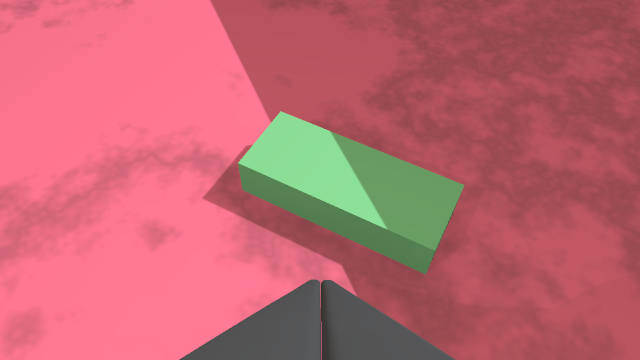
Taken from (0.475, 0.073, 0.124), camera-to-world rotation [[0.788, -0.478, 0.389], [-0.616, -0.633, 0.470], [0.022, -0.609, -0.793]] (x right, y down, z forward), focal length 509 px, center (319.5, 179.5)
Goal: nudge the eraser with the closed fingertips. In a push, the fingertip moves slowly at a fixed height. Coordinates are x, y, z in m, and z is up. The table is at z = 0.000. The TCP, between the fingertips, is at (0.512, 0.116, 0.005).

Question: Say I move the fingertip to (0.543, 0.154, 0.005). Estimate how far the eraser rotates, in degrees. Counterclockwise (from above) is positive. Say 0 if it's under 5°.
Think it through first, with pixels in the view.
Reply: The push goes from (320, 288) to (323, 142).
In the view, it goes mostly up.
The center of mass is at (348, 187).
The push's line passes left of the center of mass.
Pushing up, left of the center of mass, turns it clockwise.
Answer: -28

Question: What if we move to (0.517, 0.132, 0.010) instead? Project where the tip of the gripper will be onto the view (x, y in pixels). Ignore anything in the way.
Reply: (299, 222)

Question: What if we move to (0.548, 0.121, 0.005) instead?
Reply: (408, 204)
